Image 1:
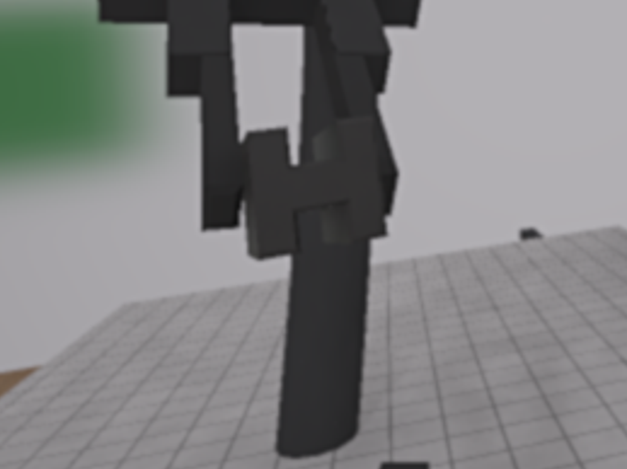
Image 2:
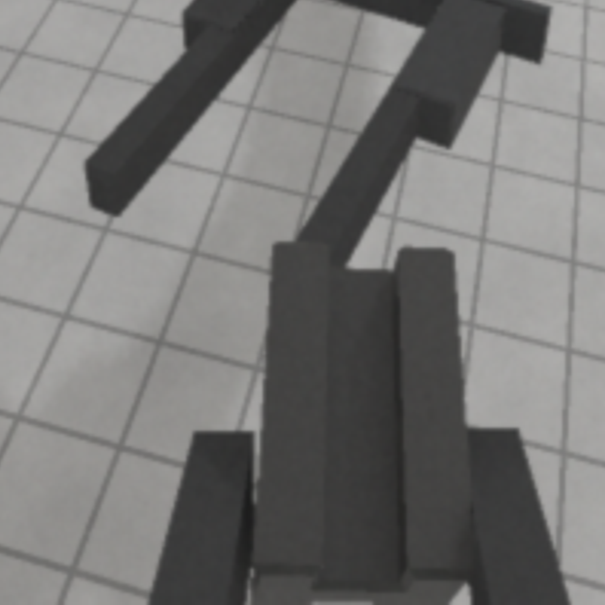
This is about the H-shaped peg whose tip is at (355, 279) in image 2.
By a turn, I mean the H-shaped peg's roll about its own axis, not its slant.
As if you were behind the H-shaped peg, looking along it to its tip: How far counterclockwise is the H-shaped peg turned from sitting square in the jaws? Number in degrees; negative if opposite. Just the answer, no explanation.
-5
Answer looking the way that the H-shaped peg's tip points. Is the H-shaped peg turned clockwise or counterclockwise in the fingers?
Clockwise
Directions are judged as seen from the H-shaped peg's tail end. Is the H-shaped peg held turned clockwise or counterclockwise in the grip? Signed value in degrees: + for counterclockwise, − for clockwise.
-5
